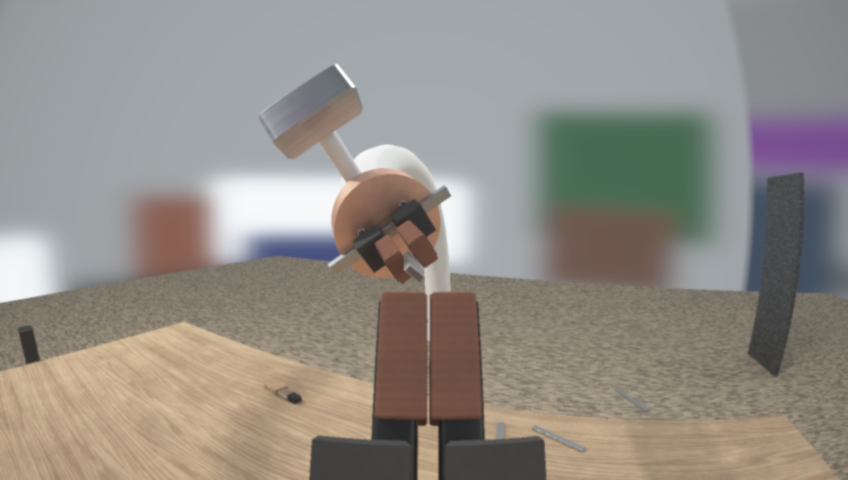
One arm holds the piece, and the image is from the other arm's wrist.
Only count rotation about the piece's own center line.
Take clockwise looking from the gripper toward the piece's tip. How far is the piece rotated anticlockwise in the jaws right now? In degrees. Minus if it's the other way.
-15.9
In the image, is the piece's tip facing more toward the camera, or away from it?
toward
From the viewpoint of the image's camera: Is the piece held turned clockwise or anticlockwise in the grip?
anticlockwise
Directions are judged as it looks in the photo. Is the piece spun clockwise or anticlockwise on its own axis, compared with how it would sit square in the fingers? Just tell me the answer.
anticlockwise
